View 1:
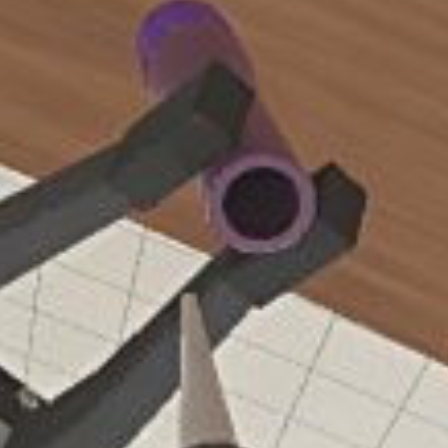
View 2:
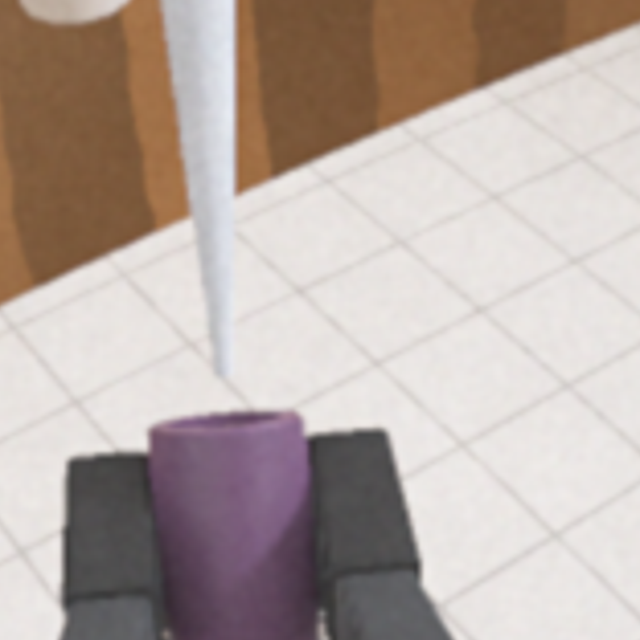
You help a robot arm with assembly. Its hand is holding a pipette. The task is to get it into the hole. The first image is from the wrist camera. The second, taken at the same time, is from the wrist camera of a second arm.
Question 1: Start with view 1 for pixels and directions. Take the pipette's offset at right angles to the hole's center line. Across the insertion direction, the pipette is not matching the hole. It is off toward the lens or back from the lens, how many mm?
Back from the lens, 7.5 mm.

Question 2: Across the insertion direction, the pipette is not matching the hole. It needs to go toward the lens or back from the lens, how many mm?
Toward the lens, 7.5 mm.

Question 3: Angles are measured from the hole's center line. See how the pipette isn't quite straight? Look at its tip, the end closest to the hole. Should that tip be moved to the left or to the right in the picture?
Left

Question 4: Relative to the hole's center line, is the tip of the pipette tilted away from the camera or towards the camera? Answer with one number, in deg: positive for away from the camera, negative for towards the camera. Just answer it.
-4

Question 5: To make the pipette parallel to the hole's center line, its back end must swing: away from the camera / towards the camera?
towards
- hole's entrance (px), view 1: [261, 204]
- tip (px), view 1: [188, 298]
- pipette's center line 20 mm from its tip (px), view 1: [197, 367]
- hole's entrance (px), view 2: [224, 419]
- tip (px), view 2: [223, 374]
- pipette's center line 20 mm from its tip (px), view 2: [207, 139]
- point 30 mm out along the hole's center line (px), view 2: [195, 108]
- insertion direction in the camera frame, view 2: [0.09, 0.98, 0.20]
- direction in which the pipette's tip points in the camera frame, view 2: [0.07, 0.96, 0.29]
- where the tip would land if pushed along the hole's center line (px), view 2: [230, 442]
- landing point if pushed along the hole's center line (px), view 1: [184, 283]

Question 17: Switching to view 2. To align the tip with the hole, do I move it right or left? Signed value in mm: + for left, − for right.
0.3
